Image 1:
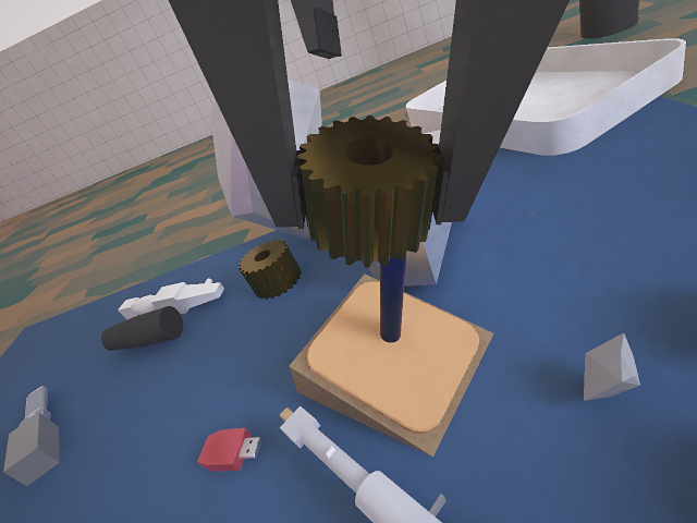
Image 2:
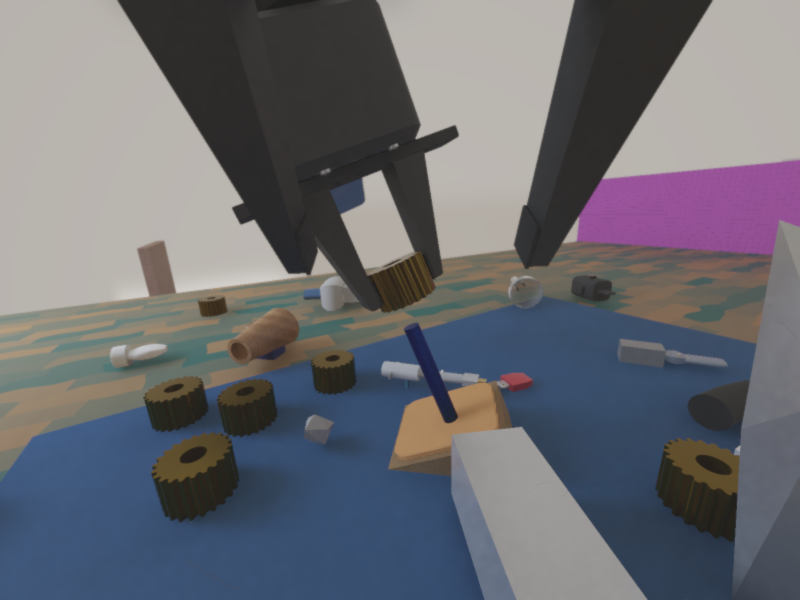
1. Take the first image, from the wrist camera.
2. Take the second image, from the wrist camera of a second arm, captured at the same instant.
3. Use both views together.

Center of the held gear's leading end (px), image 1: [368, 221]
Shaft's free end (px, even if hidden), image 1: [393, 229]
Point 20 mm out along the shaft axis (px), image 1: [395, 173]
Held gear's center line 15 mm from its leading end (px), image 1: [368, 173]
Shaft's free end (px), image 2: [411, 326]
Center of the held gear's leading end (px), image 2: [408, 299]
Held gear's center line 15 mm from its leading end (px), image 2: [396, 273]
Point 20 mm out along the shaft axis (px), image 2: [395, 290]
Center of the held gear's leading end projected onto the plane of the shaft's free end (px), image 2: [416, 318]
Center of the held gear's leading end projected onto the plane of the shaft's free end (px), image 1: [369, 252]

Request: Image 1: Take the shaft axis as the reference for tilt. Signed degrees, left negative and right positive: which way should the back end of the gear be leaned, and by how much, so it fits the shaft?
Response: -2°

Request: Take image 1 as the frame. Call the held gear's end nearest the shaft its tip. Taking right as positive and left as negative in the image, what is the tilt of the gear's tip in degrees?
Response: -2°

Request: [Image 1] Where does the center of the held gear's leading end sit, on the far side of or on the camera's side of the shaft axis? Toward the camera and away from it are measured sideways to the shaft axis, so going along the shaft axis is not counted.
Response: Camera's side

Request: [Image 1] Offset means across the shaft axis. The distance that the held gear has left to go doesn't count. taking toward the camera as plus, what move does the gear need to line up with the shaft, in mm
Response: -9.0 mm

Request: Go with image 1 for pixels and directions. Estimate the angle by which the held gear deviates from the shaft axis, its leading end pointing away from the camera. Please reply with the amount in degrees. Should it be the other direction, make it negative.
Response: 0

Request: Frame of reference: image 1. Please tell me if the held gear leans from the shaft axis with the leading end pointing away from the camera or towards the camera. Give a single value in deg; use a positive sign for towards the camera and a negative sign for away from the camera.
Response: 0

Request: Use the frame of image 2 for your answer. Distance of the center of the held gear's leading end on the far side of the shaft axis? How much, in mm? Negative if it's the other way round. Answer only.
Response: +10.5

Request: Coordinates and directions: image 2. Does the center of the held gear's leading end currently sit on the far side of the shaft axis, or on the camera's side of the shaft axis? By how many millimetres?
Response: 10.5 mm to the far side
